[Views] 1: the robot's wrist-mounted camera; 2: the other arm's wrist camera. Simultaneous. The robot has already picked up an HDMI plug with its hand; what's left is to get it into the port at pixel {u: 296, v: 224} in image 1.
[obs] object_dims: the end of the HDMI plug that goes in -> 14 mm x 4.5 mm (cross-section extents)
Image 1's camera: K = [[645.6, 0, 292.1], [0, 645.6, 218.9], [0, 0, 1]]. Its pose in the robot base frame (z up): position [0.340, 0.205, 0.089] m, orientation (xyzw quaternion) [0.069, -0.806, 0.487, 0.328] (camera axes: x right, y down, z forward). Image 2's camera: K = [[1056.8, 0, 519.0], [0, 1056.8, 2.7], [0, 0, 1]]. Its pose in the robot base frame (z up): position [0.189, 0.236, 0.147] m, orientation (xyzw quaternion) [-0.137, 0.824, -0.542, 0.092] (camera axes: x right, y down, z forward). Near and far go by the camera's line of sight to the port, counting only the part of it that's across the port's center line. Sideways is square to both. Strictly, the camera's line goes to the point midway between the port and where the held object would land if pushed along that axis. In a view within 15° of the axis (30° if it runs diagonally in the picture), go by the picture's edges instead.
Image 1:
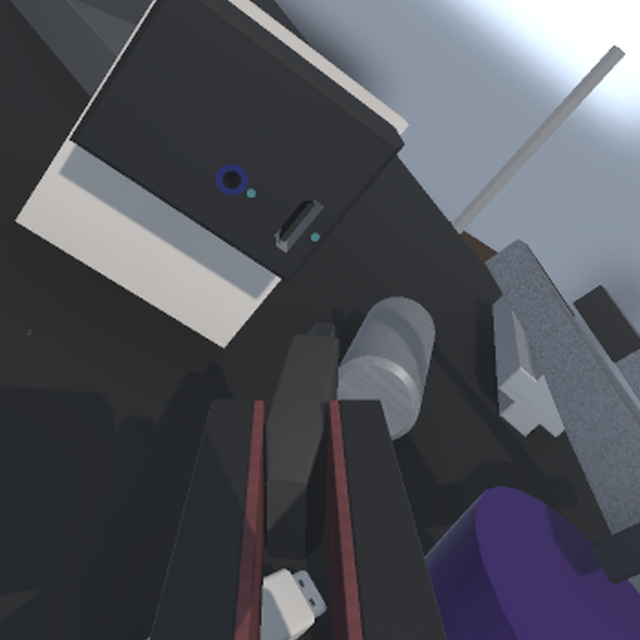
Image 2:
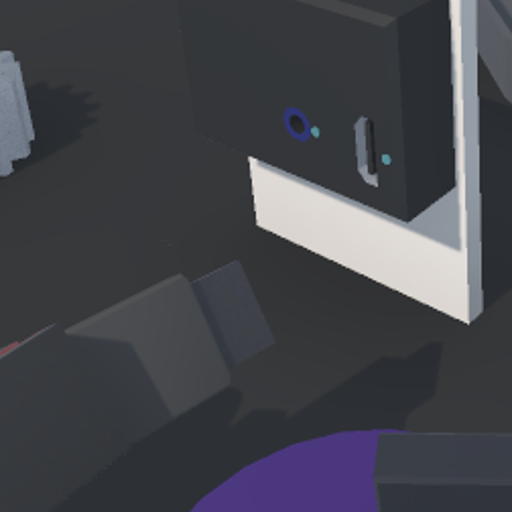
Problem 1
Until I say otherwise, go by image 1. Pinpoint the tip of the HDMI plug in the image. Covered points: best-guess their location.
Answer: (320, 357)
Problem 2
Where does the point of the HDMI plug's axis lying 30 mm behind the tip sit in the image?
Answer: (297, 466)
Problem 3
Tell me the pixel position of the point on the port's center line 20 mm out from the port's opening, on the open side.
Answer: (297, 264)
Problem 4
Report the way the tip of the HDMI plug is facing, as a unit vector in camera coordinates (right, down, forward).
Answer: [0.14, -0.28, 0.95]
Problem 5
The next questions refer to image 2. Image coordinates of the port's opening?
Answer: (365, 150)
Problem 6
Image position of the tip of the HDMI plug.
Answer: (252, 302)
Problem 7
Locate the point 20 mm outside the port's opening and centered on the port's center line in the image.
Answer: (288, 201)
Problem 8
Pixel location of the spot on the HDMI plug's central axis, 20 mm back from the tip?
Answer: (133, 367)
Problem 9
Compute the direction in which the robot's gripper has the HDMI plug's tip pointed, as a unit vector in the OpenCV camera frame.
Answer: [0.70, -0.29, 0.66]
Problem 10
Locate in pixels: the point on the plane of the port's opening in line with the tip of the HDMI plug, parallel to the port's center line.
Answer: (404, 191)
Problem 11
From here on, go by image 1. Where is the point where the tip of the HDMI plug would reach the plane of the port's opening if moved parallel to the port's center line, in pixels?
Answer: (313, 263)
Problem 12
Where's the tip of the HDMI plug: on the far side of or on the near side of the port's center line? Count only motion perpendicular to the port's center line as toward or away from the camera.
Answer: Far side
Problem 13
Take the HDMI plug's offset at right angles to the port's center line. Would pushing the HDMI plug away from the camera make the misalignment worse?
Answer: Yes
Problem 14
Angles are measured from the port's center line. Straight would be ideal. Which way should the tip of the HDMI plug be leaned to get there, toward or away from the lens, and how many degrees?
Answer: Toward the lens, 7°
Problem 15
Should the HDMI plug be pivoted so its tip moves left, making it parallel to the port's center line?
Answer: Yes
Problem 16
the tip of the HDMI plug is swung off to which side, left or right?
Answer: right
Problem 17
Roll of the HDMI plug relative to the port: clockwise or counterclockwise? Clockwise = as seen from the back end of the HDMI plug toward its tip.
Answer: Counterclockwise
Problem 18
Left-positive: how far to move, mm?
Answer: 3.5 mm
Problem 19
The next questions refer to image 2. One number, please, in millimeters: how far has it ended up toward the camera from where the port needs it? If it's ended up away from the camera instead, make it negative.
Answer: +2.8 mm
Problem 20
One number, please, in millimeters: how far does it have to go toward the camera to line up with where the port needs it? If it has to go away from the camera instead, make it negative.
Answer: -2.8 mm
